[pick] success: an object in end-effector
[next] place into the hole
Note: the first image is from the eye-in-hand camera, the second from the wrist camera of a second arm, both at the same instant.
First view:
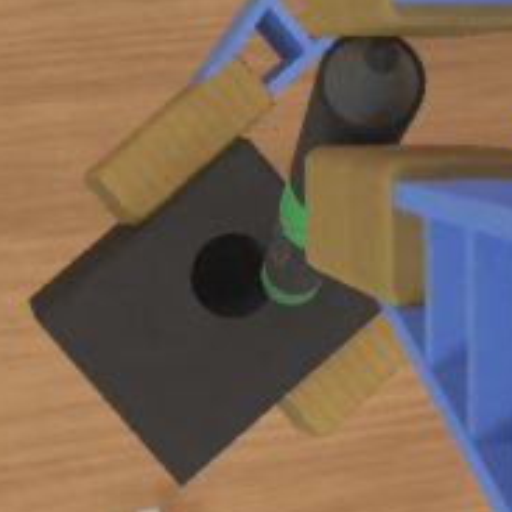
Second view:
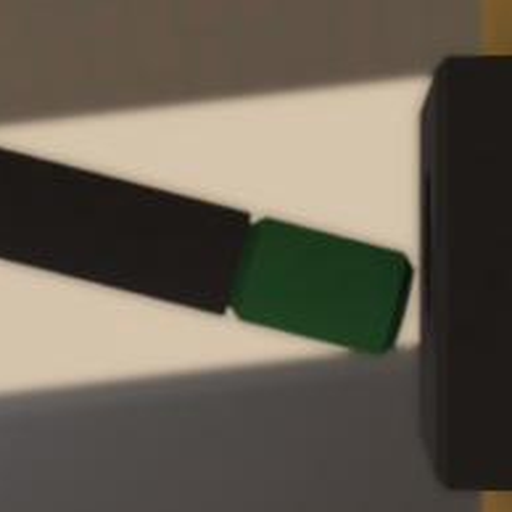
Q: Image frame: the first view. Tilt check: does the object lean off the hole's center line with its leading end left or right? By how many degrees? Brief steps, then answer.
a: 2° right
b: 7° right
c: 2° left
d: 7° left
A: Leading end at x=291, y=275
50 mm back along its center line: x=314, y=220
If it were straight, that would be at x=375, y=319
The difference has a component of 57.9 px left
At about 8.93 px/mm, that's 57.9 / 8.93 = 6.5 mm
Its rear end leans asin(6.5 / 50) = 7° that way, so its leading end points right
Answer: b
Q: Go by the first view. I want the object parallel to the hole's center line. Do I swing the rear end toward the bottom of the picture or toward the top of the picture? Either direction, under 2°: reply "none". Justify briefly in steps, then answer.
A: Leading end at x=291, y=275
50 mm back along its center line: x=314, y=220
If it were straight, that would be at x=375, y=319
The difference has a component of 99.1 px toward the top of the picture
At about 9.07 px/mm, that's 99.1 / 9.07 = 10.9 mm
Its rear end leans asin(10.9 / 50) = 13° that way, so its leading end points toward the bottom of the picture
Answer: down
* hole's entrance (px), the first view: x=233, y=275
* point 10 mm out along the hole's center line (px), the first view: x=245, y=283
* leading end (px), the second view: x=404, y=307
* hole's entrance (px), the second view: x=427, y=243
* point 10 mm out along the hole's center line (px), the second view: x=300, y=243
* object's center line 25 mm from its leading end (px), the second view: x=79, y=223
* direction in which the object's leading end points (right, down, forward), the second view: [0.97, 0.25, 0.04]
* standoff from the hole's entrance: 2.0 mm
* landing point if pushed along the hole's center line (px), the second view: x=431, y=307
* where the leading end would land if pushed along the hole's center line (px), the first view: x=288, y=274
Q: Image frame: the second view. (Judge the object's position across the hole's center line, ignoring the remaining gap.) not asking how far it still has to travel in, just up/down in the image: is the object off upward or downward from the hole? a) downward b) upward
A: a
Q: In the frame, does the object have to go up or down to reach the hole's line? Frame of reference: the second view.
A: It has to go up in the frame.
